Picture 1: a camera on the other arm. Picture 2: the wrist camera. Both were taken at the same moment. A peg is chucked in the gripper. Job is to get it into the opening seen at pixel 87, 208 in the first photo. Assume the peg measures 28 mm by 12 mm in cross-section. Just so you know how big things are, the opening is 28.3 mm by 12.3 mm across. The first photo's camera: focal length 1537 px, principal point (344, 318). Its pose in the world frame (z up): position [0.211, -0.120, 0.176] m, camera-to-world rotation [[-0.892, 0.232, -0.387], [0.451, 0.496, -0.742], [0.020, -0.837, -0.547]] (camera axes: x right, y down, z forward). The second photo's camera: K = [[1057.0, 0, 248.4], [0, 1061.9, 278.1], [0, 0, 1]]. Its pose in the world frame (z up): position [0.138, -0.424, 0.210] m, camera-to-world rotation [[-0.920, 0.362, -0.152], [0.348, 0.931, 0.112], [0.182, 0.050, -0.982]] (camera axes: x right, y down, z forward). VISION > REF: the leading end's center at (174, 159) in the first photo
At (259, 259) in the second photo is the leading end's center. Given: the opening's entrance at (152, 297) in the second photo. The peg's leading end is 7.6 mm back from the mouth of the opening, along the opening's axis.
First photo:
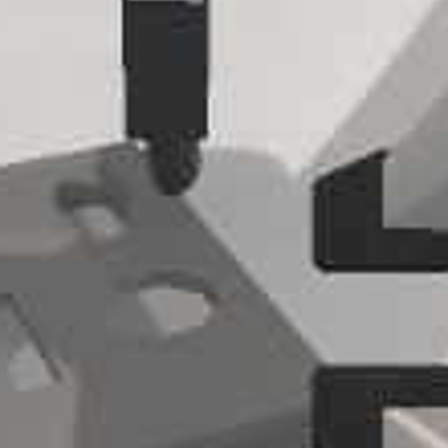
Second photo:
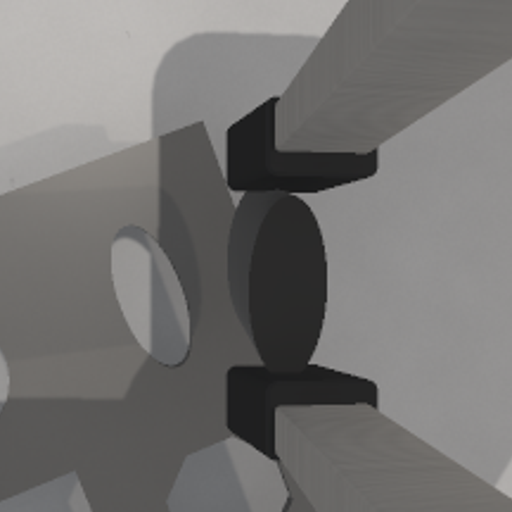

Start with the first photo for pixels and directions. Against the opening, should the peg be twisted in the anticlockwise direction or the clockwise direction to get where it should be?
anticlockwise
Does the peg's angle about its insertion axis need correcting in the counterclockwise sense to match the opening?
Yes.
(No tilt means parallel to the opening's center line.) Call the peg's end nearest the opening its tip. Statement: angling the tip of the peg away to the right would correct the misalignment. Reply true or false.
false
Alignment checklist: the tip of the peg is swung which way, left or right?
right
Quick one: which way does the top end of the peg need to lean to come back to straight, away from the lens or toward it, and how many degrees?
Away from the lens, 5°
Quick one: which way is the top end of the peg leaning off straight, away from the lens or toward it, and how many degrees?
Toward the lens, 5°
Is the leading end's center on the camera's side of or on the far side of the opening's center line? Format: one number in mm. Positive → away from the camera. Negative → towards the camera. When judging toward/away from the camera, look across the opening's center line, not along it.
6.4
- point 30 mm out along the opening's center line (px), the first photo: (77, 81)
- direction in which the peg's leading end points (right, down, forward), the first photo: [0.04, 0.78, 0.63]
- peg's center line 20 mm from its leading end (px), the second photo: (274, 274)
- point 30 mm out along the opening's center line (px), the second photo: (169, 309)
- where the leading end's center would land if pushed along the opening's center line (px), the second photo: (252, 258)
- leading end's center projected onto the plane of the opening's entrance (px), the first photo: (175, 190)
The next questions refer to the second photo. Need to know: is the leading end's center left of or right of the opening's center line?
right
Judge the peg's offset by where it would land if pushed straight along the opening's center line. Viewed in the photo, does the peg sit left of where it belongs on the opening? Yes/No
No
